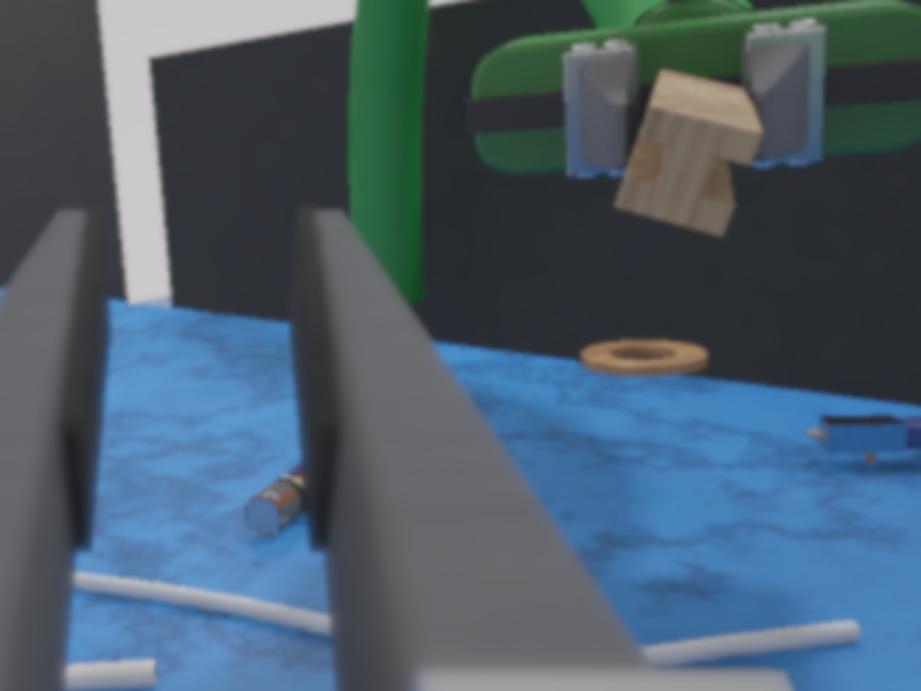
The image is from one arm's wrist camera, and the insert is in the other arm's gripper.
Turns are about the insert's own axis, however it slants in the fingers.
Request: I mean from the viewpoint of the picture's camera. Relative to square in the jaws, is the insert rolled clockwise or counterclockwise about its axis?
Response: clockwise
